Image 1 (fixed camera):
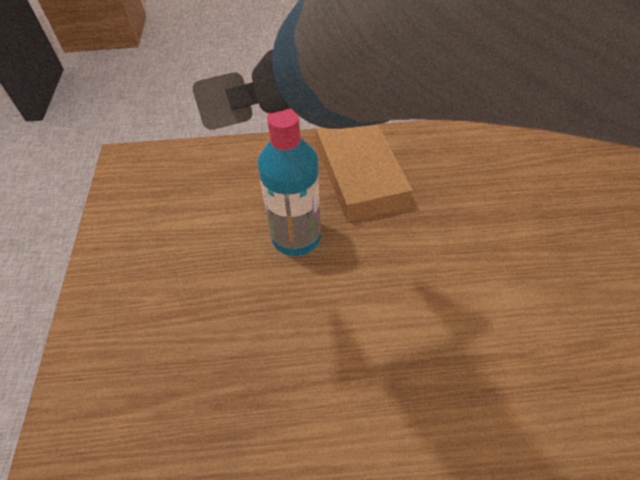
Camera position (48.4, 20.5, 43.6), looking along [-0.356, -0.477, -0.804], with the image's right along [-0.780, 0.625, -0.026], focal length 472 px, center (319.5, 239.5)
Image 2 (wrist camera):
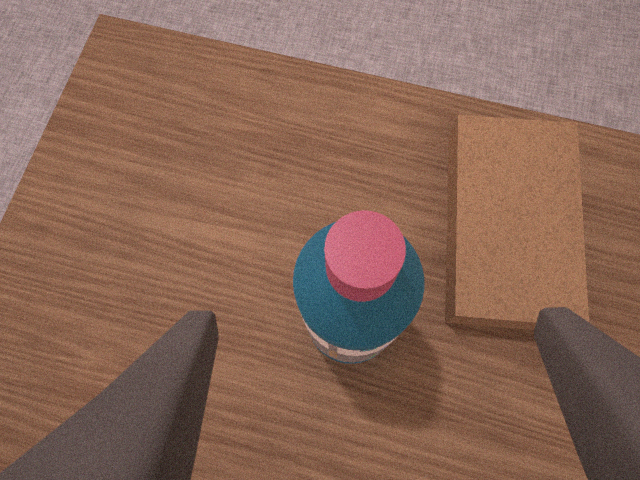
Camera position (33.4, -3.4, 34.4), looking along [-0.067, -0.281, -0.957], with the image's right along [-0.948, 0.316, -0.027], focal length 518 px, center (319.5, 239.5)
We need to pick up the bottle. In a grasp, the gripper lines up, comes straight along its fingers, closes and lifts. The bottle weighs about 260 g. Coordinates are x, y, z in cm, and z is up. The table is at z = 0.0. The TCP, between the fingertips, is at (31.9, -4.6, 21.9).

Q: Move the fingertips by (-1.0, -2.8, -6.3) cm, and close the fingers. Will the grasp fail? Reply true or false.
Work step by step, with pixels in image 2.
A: Open fingertips: (259, 266) and (464, 264)
Their height above the table: 15.6 cm
Way in: clear.
The fingers overlap it by 1.9 cm from their tips.
Width at the pads: 2.7 cm
Once gripped, the pads press on it about 5° from head-on.
Weight: about 260 g
Center of mass: (354, 299)
The pads can hold that.
Answer: false
